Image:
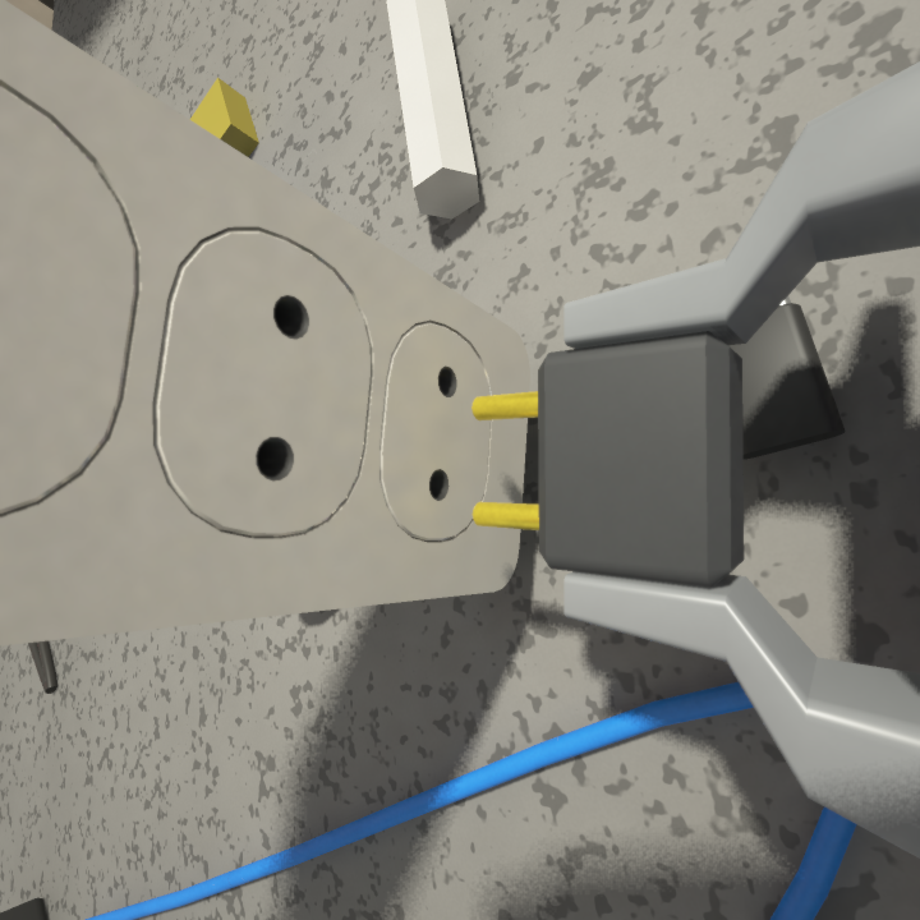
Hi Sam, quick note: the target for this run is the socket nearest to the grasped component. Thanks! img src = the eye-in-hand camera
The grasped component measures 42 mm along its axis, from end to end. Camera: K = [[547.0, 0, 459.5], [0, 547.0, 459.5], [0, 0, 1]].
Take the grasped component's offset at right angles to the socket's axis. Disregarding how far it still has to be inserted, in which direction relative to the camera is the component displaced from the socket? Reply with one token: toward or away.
away

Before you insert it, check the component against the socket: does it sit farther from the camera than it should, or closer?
Farther

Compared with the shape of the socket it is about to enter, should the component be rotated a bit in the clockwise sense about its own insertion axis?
Yes

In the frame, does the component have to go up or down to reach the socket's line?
It has to go up in the frame.

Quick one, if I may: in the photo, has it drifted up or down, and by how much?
Down, 5.3 mm

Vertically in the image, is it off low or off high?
Low
